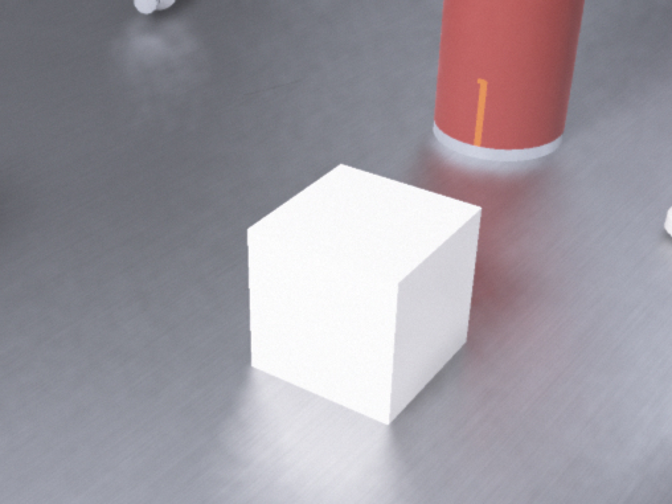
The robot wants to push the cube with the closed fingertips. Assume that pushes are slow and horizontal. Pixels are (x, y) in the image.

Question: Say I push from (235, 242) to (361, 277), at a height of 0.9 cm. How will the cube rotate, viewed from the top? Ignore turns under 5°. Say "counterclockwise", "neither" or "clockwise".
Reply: clockwise
